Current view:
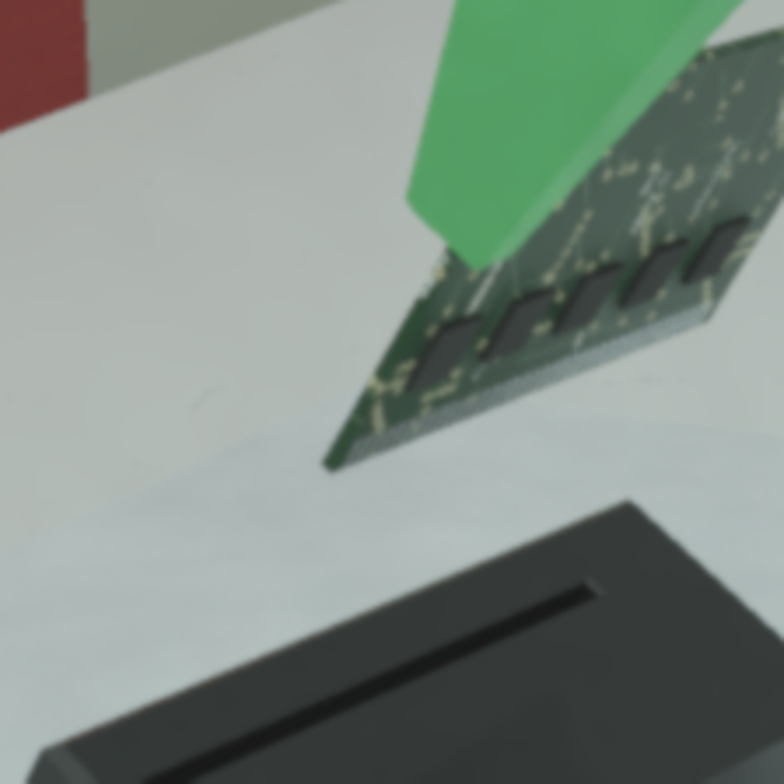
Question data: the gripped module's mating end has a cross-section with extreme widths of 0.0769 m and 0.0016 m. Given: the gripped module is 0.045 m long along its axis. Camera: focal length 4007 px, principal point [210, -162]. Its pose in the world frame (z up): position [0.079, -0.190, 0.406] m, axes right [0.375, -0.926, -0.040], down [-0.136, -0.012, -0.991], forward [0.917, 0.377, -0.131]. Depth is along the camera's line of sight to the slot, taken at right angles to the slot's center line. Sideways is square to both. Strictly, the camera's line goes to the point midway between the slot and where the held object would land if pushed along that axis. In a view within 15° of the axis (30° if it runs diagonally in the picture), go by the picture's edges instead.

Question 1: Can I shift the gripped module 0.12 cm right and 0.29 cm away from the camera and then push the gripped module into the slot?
No. Swing the gripped module's rear end 2.7° left and 4.6° towards the camera, pivoting on its leading end. Turn it 4.2° clockwise, as seen from its rear end. Then make that move, and push it straight in.
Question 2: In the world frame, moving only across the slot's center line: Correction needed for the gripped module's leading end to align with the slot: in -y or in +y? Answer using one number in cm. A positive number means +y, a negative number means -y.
-0.09
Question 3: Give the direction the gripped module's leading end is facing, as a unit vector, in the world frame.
[0.09, 0.53, -0.84]
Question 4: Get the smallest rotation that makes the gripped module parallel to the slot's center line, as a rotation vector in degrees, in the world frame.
[-2, -4, -3]
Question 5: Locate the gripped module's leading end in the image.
[527, 389]
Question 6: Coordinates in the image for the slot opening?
[385, 680]
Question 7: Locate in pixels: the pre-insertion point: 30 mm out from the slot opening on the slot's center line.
[493, 476]
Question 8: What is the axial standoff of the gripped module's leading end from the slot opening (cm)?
4.35 cm
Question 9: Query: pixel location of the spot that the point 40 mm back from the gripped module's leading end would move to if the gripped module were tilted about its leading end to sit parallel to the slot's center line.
[688, 86]
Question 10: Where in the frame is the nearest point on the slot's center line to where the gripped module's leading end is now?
[544, 381]
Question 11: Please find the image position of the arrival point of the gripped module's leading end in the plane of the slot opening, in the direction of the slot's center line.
[368, 689]
